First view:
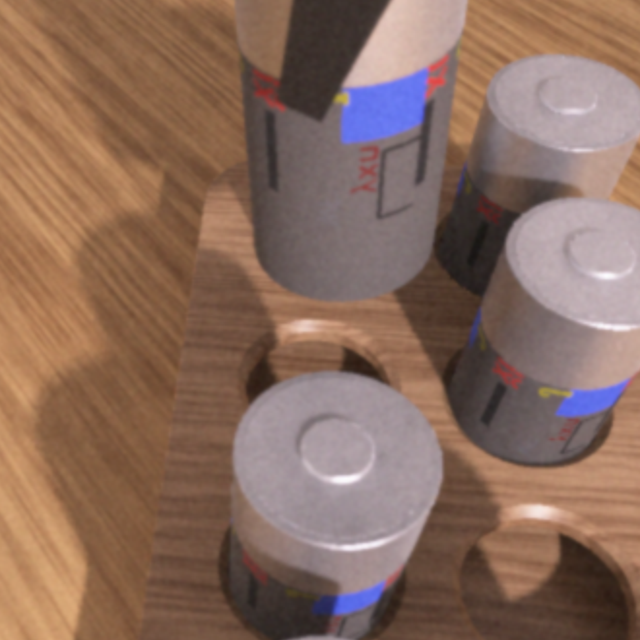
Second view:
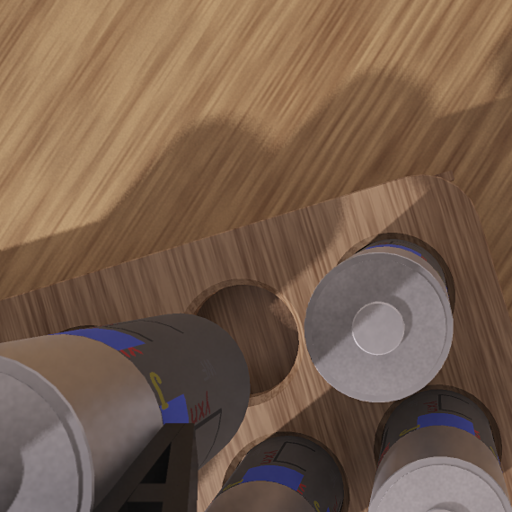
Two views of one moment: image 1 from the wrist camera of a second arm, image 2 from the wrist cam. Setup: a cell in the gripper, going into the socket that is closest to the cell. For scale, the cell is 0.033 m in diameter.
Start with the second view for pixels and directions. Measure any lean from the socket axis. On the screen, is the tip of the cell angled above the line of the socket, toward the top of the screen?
No

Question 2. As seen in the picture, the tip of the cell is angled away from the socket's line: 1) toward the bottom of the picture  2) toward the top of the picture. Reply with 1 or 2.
1
